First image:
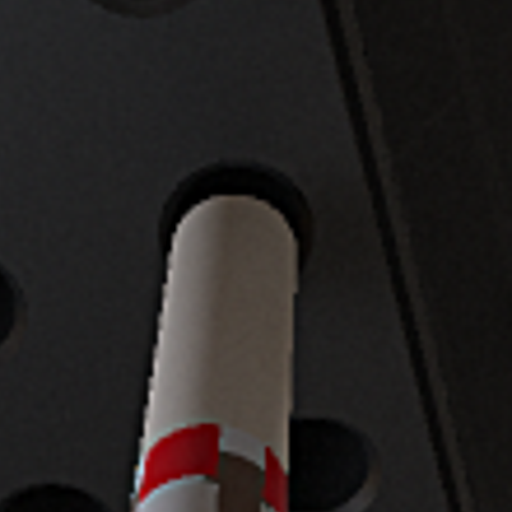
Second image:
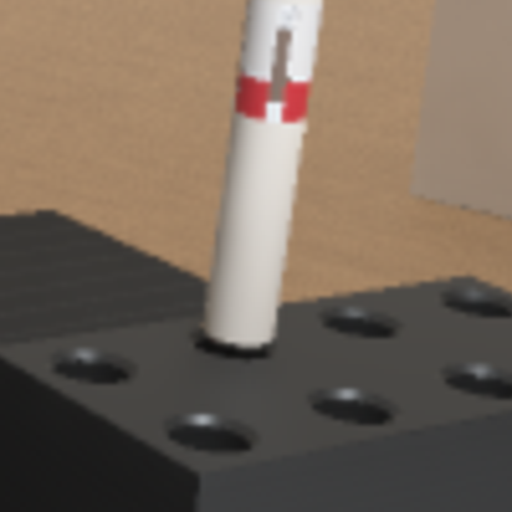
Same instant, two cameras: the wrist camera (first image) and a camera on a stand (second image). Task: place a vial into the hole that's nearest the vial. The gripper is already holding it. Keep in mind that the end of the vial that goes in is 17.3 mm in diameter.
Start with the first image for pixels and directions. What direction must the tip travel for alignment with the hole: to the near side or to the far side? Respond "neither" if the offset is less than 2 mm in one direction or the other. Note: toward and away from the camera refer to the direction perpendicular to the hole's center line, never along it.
neither
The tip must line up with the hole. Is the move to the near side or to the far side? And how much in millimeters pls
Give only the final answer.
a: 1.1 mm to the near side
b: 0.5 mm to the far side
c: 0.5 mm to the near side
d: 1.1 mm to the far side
a
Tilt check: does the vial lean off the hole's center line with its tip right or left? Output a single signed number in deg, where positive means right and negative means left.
3
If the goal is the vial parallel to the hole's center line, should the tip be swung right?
No
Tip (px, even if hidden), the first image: [234, 249]
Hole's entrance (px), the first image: [236, 233]
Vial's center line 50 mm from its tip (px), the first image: [214, 451]
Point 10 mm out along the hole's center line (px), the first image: [237, 268]
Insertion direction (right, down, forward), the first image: [0.01, -0.68, 0.74]
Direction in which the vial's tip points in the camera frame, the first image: [0.07, -0.67, 0.74]
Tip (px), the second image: [237, 334]
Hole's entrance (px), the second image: [231, 343]
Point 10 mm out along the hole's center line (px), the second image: [236, 304]
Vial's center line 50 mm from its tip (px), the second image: [265, 141]
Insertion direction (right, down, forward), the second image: [-0.09, 0.98, 0.20]
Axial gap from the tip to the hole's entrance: 2.4 mm
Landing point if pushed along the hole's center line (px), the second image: [236, 343]
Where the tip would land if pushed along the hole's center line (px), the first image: [234, 240]
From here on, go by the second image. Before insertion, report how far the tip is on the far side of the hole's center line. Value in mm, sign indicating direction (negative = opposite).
0.2
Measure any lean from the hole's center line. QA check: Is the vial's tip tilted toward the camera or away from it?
The tip is tilted 3° away from the camera.
